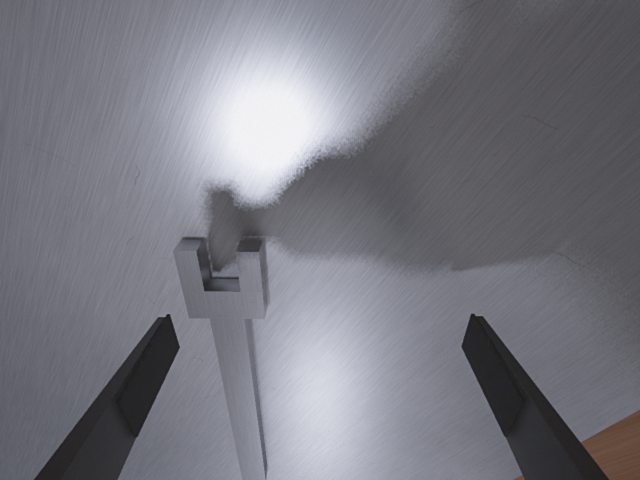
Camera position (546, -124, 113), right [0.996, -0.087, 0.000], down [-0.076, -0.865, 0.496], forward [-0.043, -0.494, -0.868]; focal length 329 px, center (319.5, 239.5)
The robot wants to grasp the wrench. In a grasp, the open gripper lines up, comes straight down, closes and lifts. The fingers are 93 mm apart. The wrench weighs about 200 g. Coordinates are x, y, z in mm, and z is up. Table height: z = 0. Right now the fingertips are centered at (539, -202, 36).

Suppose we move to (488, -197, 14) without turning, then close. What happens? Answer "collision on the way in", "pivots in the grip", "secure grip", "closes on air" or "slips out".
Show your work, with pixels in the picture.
Open fingertips: (61, 288) and (306, 288)
Their height above the table: 14 mm
Way in: clear.
Between the pads: nothing. They close 6 mm short of it.
Answer: closes on air
